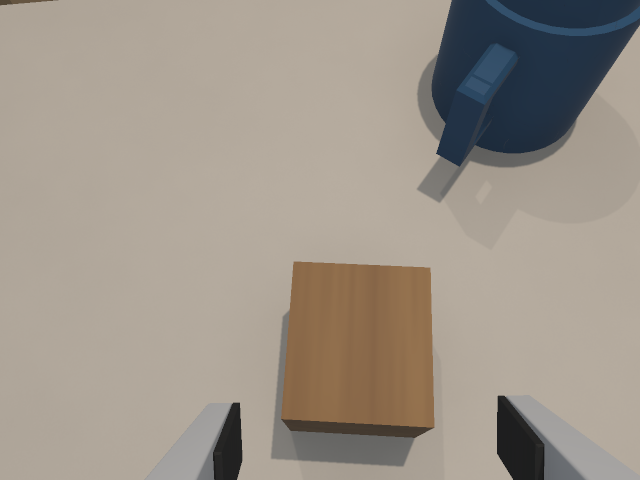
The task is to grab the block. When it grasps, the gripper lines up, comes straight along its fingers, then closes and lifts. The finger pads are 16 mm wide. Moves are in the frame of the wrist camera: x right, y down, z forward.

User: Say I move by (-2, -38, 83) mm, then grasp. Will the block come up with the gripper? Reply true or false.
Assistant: true

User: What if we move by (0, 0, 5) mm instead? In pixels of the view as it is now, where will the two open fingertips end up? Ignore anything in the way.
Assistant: (243, 424) and (489, 417)

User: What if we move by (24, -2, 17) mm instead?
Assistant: (331, 403) and (560, 398)

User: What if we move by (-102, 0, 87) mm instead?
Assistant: (24, 359) and (182, 355)

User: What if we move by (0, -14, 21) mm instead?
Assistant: (251, 358) and (473, 353)

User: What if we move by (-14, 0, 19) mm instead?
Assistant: (204, 409) and (429, 403)
